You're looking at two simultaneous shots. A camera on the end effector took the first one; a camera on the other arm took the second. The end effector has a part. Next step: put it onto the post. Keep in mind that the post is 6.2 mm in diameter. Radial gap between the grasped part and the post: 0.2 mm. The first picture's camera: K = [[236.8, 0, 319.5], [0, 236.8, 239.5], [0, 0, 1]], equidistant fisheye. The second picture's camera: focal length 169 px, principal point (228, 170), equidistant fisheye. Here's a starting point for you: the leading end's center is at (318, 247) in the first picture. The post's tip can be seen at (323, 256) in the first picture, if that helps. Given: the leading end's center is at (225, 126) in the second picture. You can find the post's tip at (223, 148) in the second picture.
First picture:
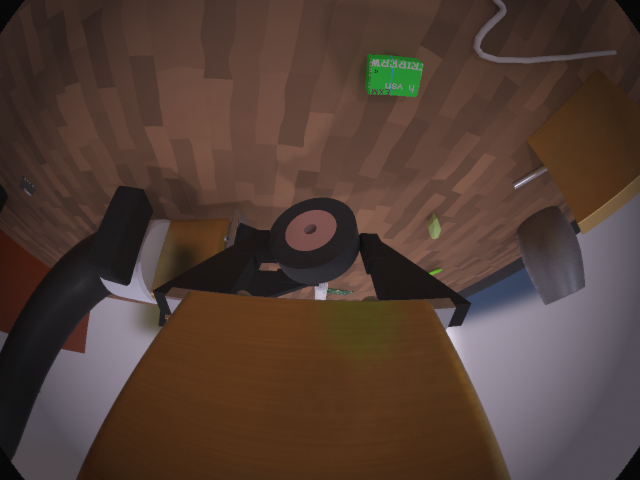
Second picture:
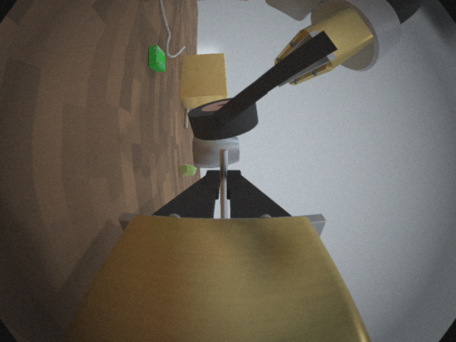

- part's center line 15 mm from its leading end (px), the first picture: (310, 230)
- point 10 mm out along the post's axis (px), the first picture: (323, 250)
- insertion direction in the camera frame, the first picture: [-0.01, 0.45, 0.89]
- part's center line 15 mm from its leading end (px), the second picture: (221, 106)
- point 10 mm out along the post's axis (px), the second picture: (223, 135)
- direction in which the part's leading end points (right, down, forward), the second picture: [0.20, 0.81, 0.55]
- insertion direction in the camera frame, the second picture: [0.00, 0.95, 0.31]
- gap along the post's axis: 16.6 mm
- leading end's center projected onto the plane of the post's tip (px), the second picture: (225, 149)
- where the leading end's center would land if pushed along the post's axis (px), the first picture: (318, 258)

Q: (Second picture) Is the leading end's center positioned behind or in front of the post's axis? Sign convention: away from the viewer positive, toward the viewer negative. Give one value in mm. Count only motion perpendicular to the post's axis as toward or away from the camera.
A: -3.0

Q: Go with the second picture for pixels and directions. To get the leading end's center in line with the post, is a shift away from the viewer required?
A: yes

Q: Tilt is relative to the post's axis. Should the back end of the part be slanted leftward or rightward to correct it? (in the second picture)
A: It should be slanted rightward.

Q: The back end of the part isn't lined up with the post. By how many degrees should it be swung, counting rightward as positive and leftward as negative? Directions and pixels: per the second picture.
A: +12°

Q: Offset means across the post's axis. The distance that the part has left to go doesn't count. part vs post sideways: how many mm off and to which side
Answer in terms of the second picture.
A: 1.5 mm, right

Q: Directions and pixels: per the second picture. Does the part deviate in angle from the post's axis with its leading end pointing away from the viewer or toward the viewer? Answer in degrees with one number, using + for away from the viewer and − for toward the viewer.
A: 16

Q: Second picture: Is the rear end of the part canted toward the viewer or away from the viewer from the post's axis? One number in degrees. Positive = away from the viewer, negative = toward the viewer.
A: -16
